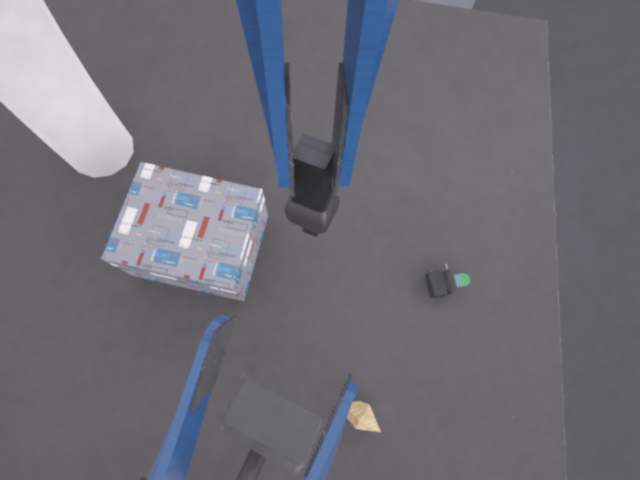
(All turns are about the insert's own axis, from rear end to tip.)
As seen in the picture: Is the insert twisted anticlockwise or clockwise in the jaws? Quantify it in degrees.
Clockwise, 27°
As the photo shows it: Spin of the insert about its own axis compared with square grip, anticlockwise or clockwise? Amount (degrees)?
Clockwise, 27°
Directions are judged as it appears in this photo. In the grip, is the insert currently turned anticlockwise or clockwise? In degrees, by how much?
Clockwise, 27°
